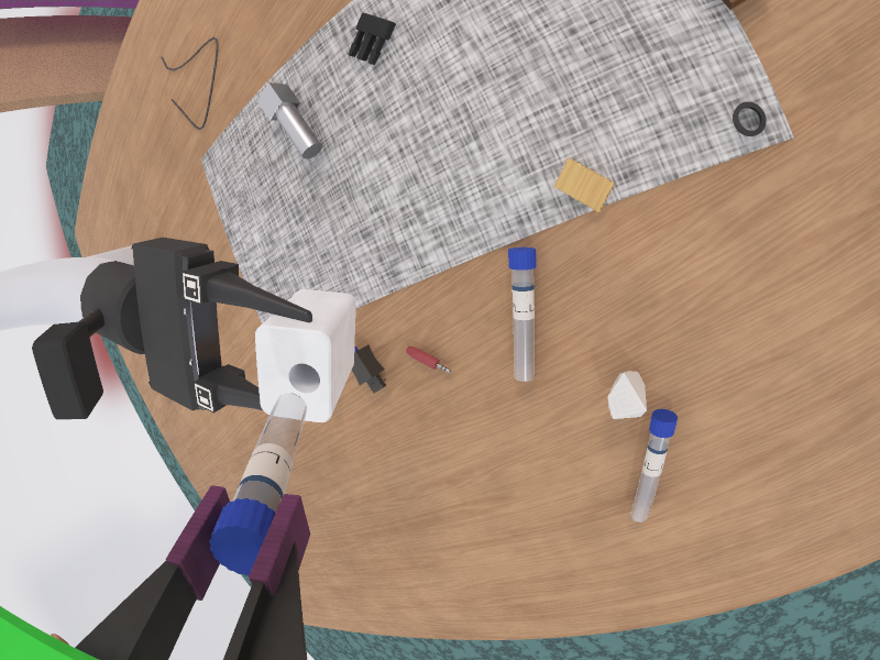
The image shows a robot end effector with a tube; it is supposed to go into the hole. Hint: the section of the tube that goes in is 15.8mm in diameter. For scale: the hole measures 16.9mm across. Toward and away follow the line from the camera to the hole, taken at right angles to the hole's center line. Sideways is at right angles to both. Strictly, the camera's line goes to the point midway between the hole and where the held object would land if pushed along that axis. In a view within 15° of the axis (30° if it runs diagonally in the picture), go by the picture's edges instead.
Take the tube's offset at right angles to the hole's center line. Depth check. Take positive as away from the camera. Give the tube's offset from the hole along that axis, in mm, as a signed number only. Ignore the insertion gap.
+5
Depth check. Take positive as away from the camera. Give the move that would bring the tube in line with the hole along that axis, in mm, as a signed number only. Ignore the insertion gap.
-5
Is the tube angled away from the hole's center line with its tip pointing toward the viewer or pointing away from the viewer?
away
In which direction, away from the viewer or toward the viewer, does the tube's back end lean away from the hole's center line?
toward
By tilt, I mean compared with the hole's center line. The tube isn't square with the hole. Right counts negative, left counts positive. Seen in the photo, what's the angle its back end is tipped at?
-5°
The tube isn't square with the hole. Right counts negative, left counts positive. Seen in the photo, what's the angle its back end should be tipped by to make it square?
5°
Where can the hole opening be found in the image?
(304,378)
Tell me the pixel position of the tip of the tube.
(291,407)
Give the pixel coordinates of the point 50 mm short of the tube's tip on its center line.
(271,462)
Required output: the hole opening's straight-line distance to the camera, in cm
22.9 cm
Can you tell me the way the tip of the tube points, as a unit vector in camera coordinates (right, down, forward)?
[-0.15, -0.25, 0.95]
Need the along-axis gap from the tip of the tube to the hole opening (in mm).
19 mm
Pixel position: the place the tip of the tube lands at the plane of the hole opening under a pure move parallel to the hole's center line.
(302,388)
